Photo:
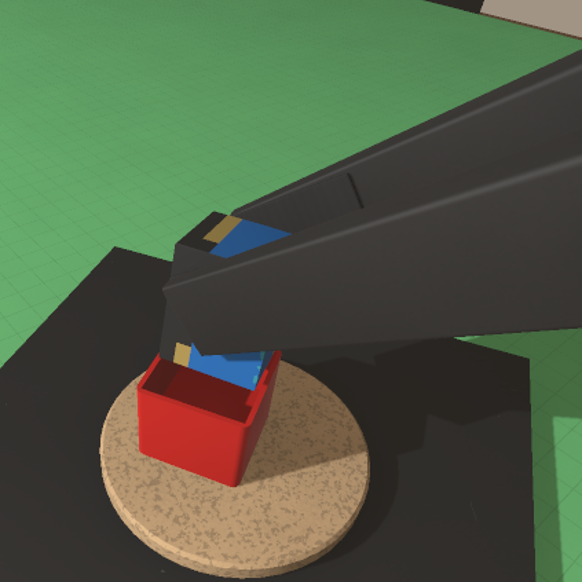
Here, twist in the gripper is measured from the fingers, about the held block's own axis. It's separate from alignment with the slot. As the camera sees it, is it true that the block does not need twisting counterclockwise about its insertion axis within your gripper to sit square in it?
Yes

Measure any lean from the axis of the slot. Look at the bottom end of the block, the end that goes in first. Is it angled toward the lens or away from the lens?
toward

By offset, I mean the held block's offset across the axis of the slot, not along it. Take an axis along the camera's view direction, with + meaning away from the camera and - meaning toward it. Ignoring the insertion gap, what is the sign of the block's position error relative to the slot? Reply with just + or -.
+

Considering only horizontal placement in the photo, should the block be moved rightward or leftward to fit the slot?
It should be moved leftward.

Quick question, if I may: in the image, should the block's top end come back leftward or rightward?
It should come back 5.3° leftward.

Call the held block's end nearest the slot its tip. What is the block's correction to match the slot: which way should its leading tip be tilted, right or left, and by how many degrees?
Right, 5.3 degrees
